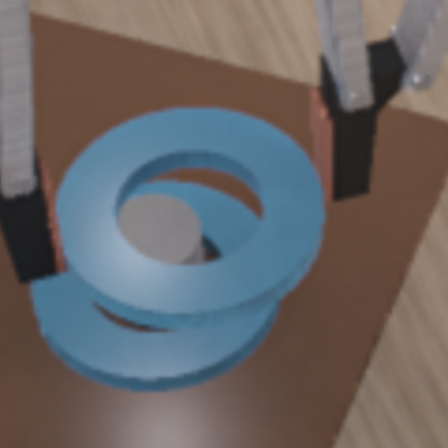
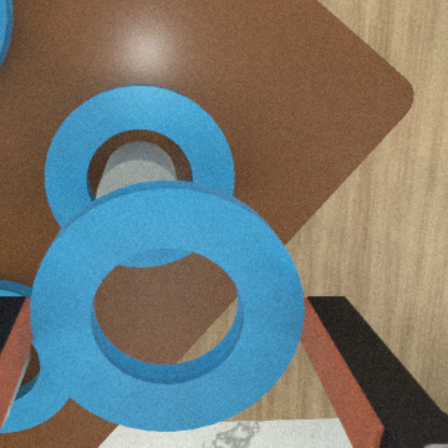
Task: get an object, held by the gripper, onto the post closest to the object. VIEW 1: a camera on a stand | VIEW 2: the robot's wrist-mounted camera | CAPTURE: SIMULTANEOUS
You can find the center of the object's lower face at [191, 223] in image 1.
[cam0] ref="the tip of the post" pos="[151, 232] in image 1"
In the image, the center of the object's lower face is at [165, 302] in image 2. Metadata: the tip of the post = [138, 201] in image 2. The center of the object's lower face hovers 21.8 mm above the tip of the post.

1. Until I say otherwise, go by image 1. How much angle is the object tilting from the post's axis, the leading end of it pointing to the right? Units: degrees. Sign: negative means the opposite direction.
0

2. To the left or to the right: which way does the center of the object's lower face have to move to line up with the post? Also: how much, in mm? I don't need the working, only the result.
9.8 mm left

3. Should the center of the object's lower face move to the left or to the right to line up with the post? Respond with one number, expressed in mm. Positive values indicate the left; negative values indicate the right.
+9.8

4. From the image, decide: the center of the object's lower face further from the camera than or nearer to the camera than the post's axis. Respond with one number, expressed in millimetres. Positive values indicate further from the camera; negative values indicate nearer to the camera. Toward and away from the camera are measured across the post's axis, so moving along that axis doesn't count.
-16.1

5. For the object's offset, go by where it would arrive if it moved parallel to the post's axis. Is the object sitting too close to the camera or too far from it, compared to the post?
Too close

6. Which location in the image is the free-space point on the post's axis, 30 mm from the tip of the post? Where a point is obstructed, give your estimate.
[140, 153]

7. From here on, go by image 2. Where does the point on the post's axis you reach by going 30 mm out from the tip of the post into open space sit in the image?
[135, 251]

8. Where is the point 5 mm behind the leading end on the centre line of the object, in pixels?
[166, 315]

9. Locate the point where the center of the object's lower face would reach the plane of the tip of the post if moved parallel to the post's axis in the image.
[162, 258]

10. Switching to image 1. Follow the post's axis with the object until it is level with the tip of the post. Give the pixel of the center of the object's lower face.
[198, 279]

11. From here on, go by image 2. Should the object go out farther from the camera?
No
